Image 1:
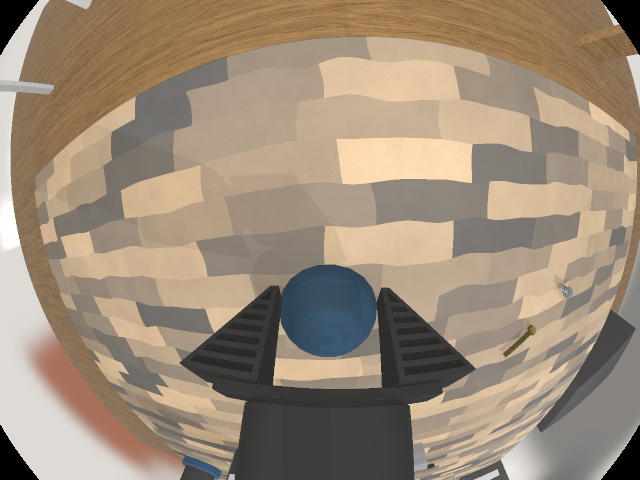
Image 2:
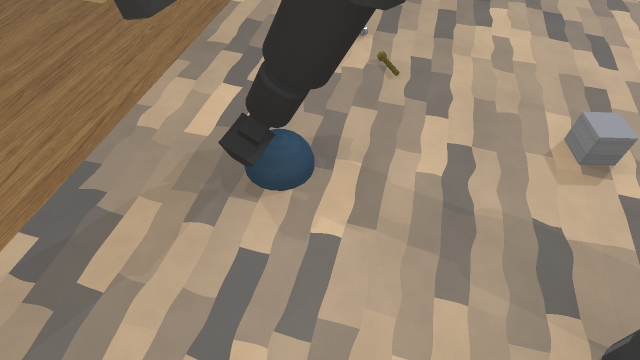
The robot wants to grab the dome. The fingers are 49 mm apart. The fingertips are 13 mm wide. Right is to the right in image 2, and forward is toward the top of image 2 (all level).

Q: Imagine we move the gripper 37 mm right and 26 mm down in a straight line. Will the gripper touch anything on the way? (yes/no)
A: yes
